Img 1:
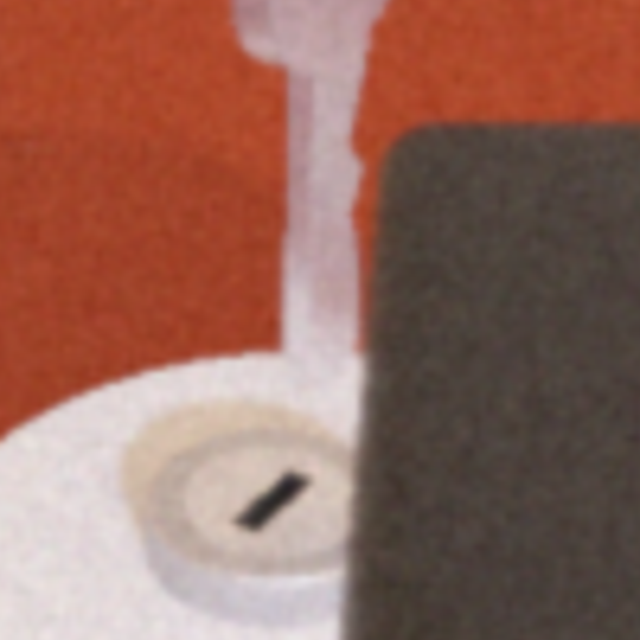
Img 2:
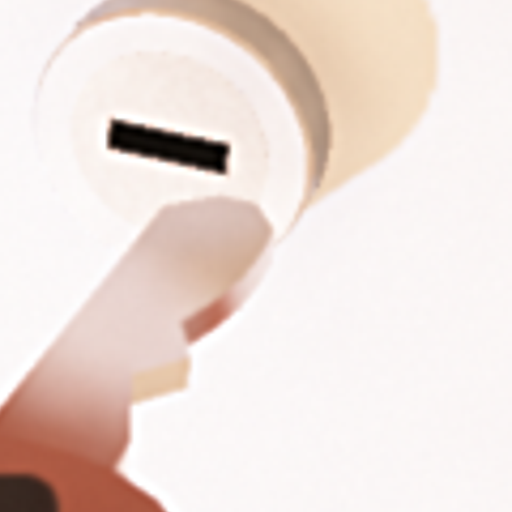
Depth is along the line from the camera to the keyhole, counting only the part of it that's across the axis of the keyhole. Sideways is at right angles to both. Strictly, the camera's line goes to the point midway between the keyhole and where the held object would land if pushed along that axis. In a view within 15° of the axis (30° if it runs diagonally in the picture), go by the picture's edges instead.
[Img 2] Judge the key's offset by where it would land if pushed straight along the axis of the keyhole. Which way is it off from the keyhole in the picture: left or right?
Right

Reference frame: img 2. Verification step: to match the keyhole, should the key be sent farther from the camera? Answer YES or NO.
YES

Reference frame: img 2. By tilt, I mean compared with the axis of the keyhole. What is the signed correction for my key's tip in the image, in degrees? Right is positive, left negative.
-2.9°
